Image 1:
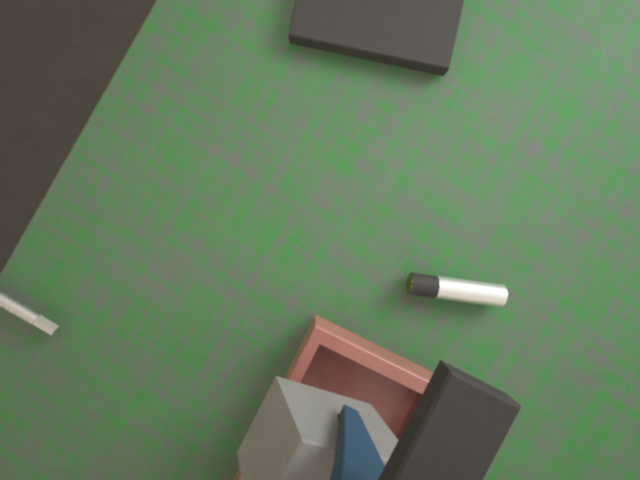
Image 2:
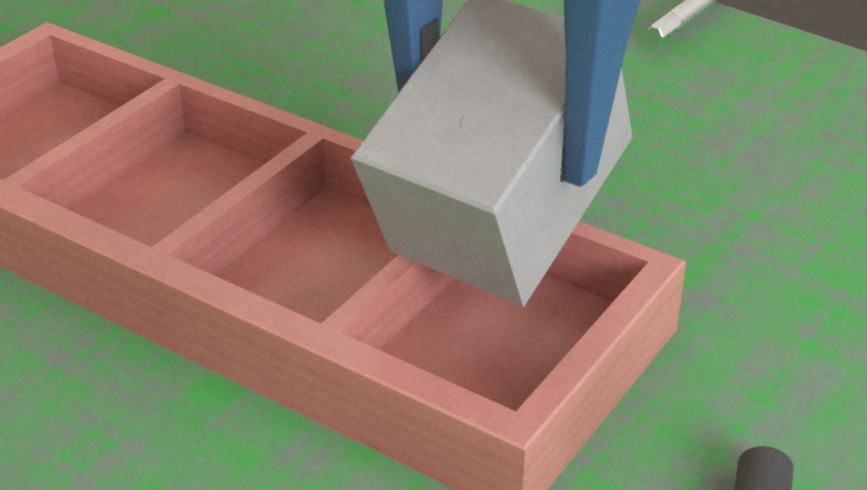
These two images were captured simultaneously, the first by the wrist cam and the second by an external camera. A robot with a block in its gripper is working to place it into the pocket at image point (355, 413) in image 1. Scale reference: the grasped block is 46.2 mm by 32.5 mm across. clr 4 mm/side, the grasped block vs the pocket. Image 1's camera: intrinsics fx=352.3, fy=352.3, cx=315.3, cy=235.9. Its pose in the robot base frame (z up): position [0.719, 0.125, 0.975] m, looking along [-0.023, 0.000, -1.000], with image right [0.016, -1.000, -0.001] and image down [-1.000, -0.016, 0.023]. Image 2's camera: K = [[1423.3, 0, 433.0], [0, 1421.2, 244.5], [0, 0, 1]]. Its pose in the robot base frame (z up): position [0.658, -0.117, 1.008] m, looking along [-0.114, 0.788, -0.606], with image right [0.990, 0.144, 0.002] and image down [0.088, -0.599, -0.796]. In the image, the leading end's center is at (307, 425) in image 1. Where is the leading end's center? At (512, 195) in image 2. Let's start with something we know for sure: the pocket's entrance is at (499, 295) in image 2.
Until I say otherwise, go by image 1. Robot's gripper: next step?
Swing the block's tail end 19° left and 12° towards the camera, pivoting on its leading end. Shift the block 20.2 mm right. Then push it straight in.

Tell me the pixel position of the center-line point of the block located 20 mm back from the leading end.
(325, 464)

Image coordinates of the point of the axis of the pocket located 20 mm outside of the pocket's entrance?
(360, 441)

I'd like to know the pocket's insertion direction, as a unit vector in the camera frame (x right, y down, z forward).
[0.00, -0.02, 1.00]

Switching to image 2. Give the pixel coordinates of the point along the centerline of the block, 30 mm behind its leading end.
(487, 106)

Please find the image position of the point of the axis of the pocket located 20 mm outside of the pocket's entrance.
(502, 216)

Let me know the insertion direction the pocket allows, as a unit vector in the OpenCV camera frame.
[0.00, 0.80, 0.61]

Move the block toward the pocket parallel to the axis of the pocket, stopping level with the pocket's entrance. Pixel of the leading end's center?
(510, 236)

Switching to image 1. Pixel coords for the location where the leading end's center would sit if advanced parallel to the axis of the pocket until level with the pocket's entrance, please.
(308, 411)

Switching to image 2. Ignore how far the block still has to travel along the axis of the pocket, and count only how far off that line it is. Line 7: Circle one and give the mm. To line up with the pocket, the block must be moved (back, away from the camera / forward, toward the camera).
Forward, toward the camera, 20.2 mm

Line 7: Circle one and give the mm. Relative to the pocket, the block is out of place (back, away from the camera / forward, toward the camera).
Back, away from the camera, 20.2 mm
